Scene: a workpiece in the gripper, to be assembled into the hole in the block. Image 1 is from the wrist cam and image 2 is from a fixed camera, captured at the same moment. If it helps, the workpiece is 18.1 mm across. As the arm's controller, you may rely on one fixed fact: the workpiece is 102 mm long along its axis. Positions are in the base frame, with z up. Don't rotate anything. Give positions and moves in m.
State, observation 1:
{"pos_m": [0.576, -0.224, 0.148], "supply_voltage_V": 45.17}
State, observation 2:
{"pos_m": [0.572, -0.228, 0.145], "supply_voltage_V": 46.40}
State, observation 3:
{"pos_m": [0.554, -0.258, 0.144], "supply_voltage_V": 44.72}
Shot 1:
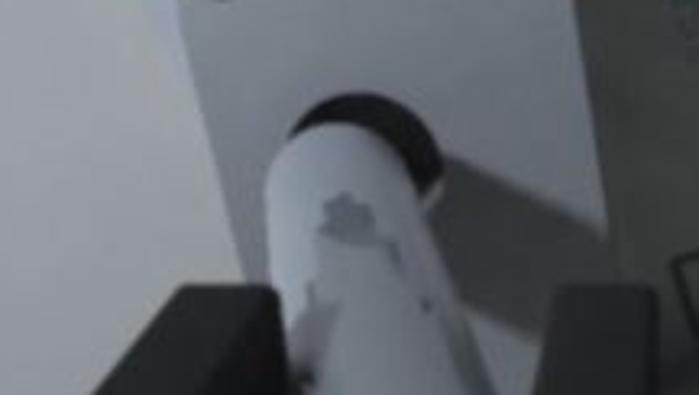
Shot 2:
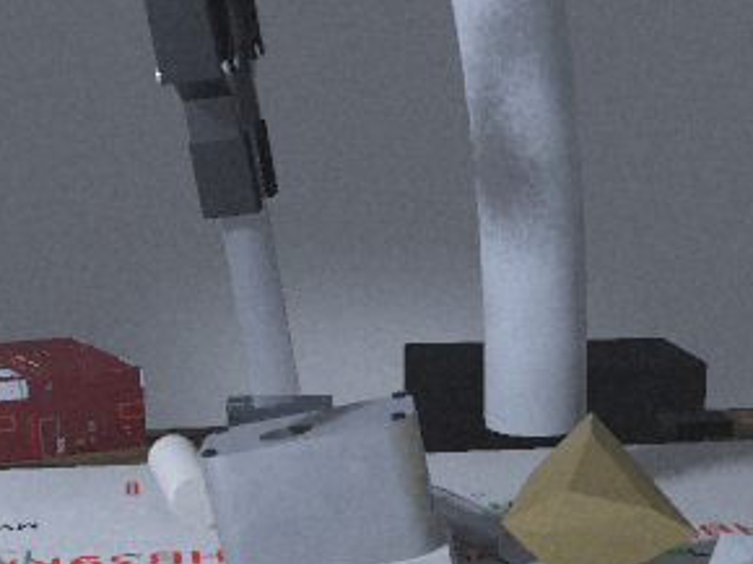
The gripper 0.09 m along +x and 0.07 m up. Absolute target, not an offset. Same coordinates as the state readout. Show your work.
Now at [0.554, -0.258, 0.144]
Move by [0.090, 0.000, 0.070]
x: 0.554 + 0.090 = 0.644
y: -0.258 + 0.000 = -0.258
z: 0.144 + 0.070 = 0.214
=> [0.644, -0.258, 0.214]
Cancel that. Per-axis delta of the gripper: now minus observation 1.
[-0.022, -0.034, -0.004]
